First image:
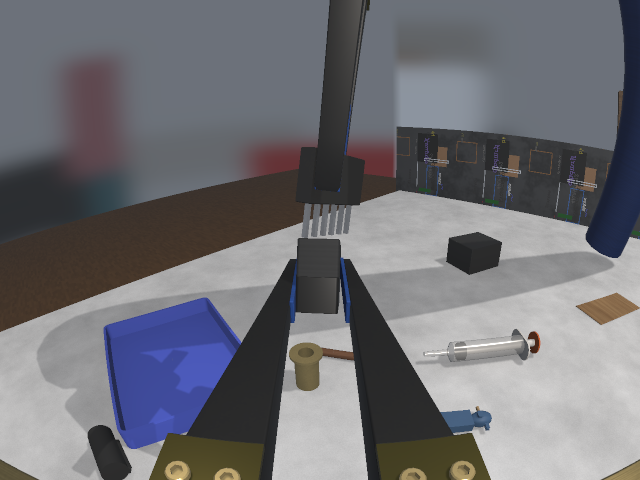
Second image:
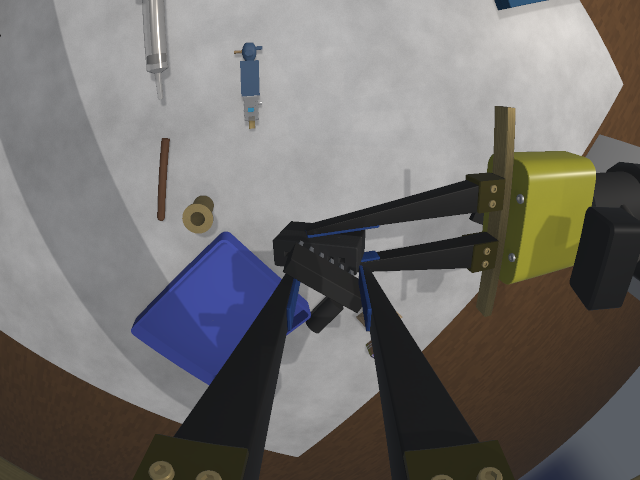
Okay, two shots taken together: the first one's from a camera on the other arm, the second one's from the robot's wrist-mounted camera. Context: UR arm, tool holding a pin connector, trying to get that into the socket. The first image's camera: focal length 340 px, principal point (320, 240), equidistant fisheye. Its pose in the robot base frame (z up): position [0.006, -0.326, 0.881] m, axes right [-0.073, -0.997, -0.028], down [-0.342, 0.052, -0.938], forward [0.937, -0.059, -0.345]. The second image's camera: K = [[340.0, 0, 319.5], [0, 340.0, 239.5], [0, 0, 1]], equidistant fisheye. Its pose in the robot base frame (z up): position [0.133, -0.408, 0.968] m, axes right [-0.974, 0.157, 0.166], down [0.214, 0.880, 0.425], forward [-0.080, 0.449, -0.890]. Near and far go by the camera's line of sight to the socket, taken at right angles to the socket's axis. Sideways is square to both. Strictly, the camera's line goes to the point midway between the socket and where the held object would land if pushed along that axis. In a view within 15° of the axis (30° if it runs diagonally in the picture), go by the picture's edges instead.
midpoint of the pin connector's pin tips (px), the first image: (326, 235)
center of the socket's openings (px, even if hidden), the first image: (322, 242)
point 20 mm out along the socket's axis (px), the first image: (324, 190)
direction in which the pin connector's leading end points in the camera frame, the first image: [-0.11, 0.98, 0.16]
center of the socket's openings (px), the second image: (313, 257)
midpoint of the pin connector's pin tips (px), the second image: (326, 257)
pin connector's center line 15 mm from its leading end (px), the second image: (325, 271)
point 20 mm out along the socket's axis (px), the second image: (299, 279)
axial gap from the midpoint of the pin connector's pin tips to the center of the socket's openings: 2.3 mm
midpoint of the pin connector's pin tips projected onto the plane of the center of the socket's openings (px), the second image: (327, 255)
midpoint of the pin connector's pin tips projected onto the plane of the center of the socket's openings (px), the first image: (326, 241)

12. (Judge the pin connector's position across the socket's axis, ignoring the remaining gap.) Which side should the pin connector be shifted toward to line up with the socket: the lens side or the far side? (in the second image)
the far side

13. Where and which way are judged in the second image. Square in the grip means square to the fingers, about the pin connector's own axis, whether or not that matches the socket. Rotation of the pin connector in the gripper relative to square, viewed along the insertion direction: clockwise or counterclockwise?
Clockwise

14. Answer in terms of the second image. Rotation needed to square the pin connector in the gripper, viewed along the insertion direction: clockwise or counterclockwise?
Counterclockwise

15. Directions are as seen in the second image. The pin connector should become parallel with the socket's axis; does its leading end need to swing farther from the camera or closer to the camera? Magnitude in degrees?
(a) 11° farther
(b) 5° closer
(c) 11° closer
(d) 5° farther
c

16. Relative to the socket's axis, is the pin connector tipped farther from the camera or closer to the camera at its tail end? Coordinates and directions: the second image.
closer

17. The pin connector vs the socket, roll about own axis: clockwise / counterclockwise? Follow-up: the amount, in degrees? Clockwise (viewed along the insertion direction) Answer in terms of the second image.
31° clockwise

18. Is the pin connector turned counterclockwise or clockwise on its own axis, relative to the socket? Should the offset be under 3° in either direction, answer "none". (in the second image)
clockwise

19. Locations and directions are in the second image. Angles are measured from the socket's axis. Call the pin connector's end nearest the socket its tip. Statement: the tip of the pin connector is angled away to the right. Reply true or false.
false

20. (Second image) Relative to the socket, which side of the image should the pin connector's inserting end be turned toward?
Right

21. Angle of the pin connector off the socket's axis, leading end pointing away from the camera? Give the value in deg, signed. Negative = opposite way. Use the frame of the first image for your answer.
14

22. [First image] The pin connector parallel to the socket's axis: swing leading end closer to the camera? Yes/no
yes

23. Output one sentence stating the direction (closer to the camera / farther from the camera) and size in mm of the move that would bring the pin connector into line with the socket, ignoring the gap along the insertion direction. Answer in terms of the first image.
Move it 6.5 mm farther from the camera.
